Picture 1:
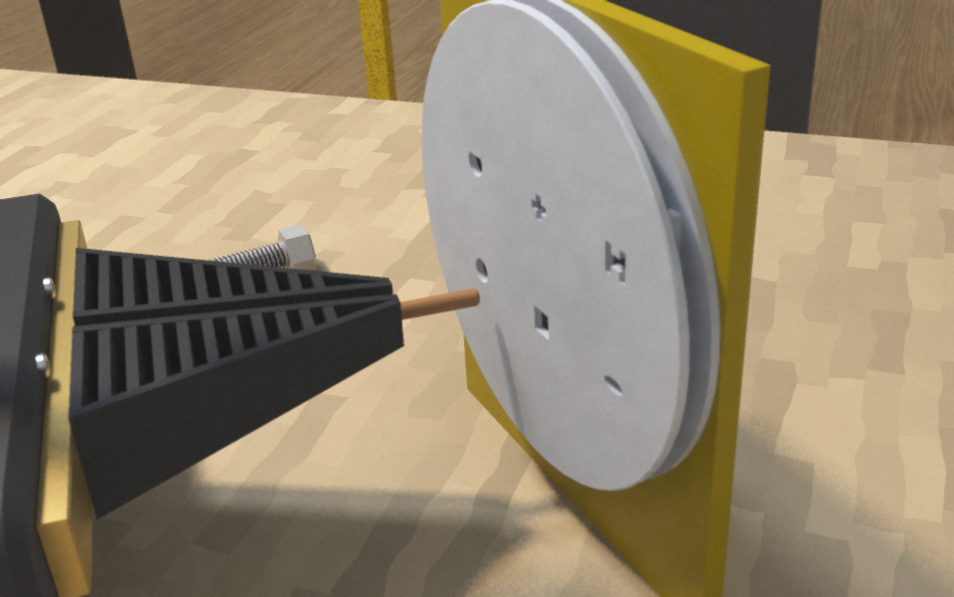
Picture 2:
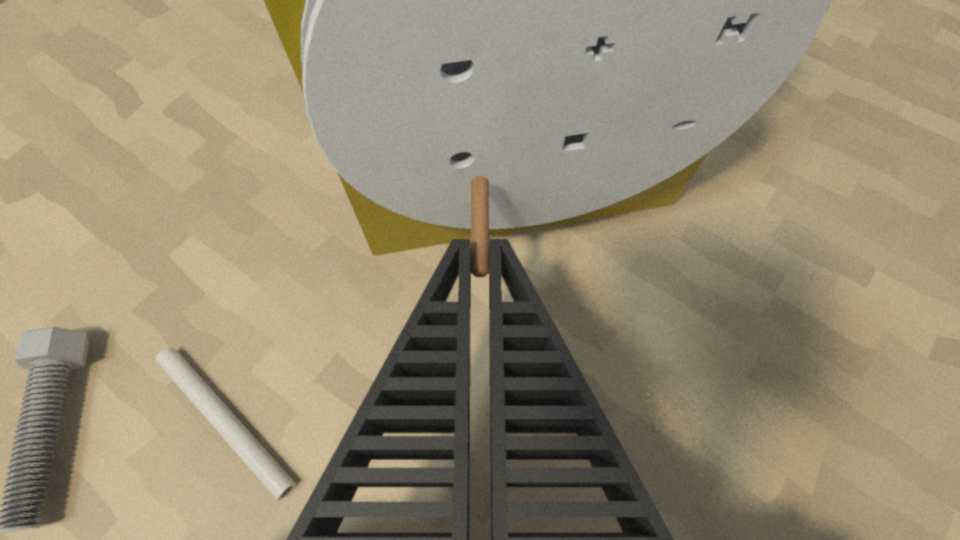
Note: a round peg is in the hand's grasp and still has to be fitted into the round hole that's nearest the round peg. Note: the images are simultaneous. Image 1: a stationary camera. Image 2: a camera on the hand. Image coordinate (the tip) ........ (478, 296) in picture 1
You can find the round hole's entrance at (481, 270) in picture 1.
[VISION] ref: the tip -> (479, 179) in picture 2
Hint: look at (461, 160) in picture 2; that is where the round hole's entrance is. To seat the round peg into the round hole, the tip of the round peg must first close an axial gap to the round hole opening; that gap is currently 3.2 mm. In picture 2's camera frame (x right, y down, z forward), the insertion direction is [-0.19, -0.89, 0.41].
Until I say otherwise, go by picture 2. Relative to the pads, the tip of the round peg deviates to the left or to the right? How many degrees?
0°

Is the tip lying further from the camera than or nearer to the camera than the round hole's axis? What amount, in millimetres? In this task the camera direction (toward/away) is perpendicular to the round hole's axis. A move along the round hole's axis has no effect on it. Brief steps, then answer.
Picture 2: tip at (479, 179), round hole at (461, 160)
Picture 1: tip at (478, 296), round hole at (481, 270)
Let g be the gap along the axis, d the offset away from picture 2's camera, and s the offset to the right in picture 2
s ≈ 3.4 mm
In picture 2 it looks 5.5 mm out along the axis: 0.8 g + 0.59 d - 0.01 s = 5.5
In picture 1 it looks 5.9 mm across the axis (down is positive): 0.9 d + 0.43 s = 5.9
Solving: g = 3.3 mm, d = 4.9 mm
=> 4.9 mm further

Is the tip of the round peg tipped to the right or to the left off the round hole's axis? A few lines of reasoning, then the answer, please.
Tip at (479, 179)
20 mm back along its center line: (479, 249)
If it were straight, that would be at (496, 248)
The difference has a component of 15.9 px to the left
At about 4.25 px/mm, that's 15.9 / 4.25 = 3.7 mm
Its tail end leans asin(3.7 / 20) = 11° that way, so its tip points to the right
=> right

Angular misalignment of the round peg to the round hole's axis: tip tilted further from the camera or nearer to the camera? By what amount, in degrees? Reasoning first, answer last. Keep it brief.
If it were straight, the round peg would be seen about 56° from end-on
It's seen about 54° from end-on
Its tail end leans 56 - 54 = 2° nearer to the camera, so its tip points further from the camera
=> 2° further

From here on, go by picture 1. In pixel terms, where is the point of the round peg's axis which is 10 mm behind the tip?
(439, 303)

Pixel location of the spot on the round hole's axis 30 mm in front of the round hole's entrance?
(369, 304)

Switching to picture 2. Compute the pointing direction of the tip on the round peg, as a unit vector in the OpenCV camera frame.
[0.00, -0.90, 0.43]

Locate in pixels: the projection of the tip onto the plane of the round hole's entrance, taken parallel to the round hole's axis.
(477, 168)

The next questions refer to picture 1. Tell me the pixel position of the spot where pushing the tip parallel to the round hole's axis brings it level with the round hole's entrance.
(489, 292)

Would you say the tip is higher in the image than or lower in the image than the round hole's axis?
lower
